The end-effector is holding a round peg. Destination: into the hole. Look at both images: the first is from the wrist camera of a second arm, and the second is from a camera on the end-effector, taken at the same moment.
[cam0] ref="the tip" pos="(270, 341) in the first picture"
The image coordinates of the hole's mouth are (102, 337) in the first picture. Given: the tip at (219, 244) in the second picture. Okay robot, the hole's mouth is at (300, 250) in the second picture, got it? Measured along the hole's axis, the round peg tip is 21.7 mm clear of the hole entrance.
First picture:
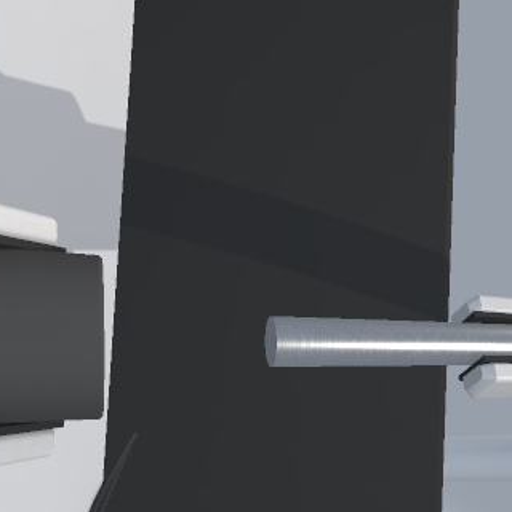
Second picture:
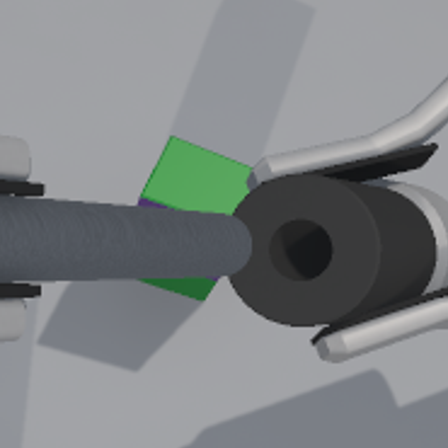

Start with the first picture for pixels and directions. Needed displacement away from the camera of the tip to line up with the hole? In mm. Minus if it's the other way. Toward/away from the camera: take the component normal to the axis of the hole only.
0.4
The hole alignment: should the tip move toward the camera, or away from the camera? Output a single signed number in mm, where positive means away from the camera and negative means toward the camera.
0.4
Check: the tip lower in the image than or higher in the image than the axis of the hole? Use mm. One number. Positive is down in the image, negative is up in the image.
0.2
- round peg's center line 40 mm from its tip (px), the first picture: (491, 344)
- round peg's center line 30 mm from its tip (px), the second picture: (42, 240)
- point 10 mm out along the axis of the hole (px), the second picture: (265, 249)
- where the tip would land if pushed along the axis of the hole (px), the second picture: (303, 247)
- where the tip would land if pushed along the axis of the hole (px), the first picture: (102, 338)
